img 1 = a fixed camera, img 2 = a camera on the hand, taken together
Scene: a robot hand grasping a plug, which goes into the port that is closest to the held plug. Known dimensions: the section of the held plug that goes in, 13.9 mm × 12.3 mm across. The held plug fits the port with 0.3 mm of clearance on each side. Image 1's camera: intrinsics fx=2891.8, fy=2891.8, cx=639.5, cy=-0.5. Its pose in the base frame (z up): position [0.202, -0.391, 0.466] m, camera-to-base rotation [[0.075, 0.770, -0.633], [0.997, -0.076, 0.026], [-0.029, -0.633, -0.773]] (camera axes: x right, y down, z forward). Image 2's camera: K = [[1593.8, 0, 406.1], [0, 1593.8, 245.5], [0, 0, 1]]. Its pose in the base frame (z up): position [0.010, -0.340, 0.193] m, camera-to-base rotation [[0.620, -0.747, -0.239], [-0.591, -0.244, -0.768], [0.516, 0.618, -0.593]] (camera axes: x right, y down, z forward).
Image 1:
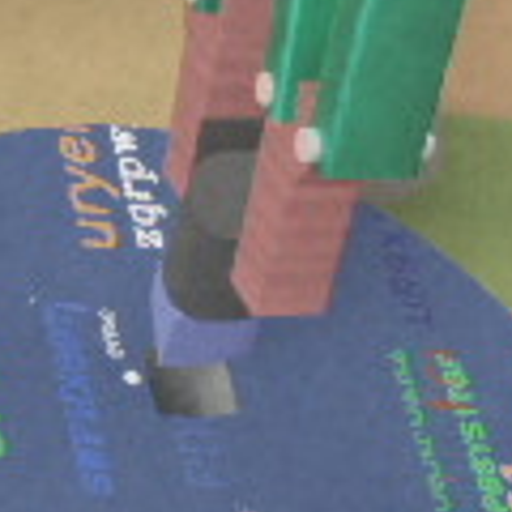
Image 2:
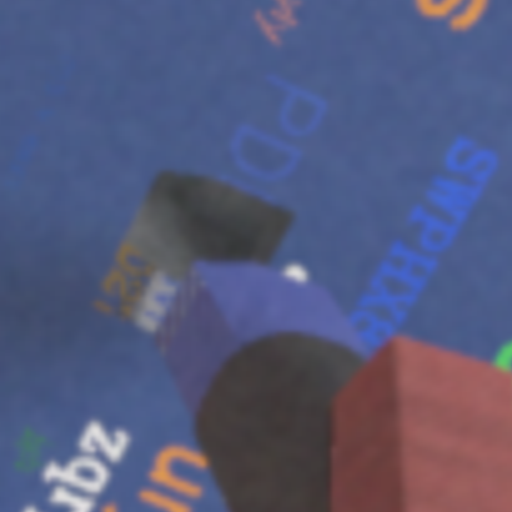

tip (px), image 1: [200, 328]
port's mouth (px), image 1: [190, 383]
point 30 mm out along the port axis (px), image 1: [278, 265]
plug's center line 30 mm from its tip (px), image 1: [233, 231]
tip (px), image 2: [235, 319]
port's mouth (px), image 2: [206, 234]
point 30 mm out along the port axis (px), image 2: [171, 395]
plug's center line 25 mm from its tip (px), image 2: [319, 464]
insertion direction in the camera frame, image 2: [-0.01, -0.47, 0.88]
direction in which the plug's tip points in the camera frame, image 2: [-0.37, -0.45, 0.82]
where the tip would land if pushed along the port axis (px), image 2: [246, 255]
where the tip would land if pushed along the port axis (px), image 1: [162, 379]
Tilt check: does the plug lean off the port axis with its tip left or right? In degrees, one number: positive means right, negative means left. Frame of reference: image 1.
8
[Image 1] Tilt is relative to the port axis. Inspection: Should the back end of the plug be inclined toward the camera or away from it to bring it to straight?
The back end should be inclined 19° away from the camera.
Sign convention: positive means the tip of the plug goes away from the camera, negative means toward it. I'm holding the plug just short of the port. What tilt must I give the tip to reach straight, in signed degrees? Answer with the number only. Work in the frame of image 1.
-19
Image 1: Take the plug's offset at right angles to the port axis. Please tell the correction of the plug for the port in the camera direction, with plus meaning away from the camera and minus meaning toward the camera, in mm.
+3 mm
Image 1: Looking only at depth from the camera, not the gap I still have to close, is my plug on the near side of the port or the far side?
It's on the near side.
